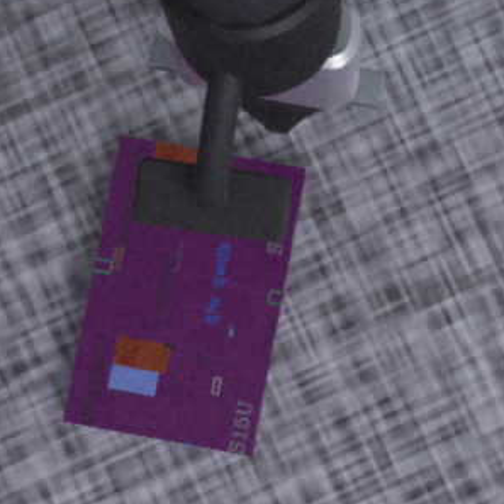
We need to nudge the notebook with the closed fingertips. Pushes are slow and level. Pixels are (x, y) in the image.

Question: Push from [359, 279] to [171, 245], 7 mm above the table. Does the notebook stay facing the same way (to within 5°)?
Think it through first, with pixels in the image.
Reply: In the image, it goes mostly left.
The center of mass is at [186, 296].
The push's line passes above the center of mass.
Pushing left, above the center of mass, turns it counterclockwise.
Answer: No.
